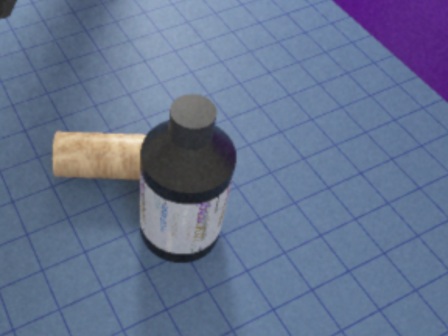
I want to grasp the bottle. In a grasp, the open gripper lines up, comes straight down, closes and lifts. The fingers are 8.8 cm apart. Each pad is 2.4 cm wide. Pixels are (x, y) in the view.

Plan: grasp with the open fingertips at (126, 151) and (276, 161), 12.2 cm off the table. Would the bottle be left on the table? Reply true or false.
true
